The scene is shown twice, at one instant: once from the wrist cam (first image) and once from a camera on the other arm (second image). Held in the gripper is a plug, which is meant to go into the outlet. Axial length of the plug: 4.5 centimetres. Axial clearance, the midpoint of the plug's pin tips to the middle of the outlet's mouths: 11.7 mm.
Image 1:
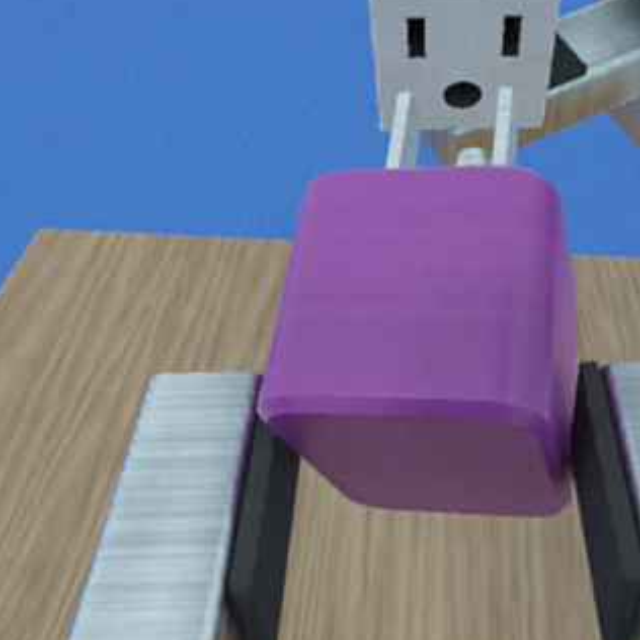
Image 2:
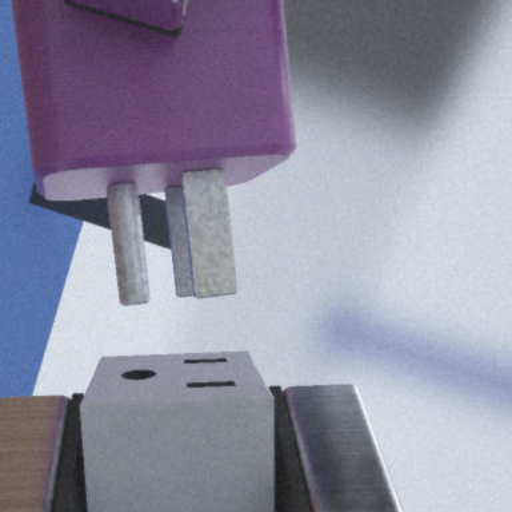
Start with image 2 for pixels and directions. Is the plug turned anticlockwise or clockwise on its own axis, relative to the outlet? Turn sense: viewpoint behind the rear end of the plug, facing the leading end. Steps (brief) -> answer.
Across its leading end, its midline runs from (120, 306) to (223, 293)
Matched to the outlet, that would run from (120, 306) to (225, 294)
So it's rolled about 11° anticlockwise
Final answer: Anticlockwise
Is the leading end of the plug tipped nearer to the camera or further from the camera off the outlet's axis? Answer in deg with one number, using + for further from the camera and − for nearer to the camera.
-8
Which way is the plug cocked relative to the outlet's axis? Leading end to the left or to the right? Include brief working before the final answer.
Leading end at (173, 300)
30 mm back along its center line: (150, 102)
If it were straight, that would be at (165, 94)
The difference has a component of 15.0 px to the left
At about 6.78 px/mm, that's 15.0 / 6.78 = 2.2 mm
Its rear end leans asin(2.2 / 30) = 4° that way, so its leading end points to the right
Final answer: Right
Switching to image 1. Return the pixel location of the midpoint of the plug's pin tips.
(466, 129)
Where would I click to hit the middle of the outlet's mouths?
(463, 65)
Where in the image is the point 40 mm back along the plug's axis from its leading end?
(433, 423)
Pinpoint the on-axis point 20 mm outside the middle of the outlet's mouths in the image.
(469, 178)
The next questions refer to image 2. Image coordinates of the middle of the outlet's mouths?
(175, 373)
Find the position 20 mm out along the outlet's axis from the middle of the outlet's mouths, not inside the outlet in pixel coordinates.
(170, 246)
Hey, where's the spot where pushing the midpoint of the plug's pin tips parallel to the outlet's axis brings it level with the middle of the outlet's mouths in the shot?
(175, 373)
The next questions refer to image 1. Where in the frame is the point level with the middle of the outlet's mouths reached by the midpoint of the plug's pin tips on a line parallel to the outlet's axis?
(463, 65)
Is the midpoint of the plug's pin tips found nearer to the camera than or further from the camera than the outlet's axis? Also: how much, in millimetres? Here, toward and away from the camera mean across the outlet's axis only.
0.0 mm
